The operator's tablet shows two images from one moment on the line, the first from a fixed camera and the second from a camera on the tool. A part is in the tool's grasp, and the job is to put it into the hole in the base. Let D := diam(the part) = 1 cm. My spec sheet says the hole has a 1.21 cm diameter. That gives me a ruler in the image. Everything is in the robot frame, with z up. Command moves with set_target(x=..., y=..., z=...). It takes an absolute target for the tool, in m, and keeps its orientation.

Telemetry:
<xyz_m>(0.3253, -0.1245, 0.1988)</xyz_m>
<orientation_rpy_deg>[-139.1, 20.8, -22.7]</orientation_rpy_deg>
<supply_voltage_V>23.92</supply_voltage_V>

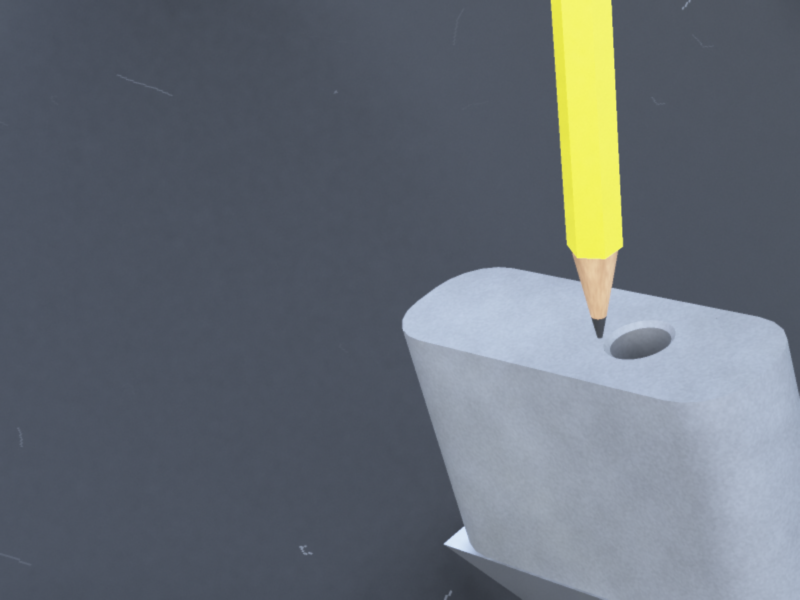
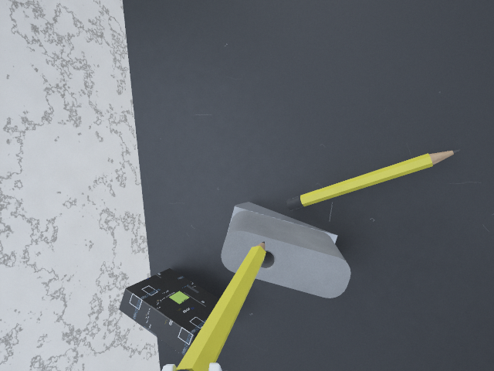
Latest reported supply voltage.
23.92 V
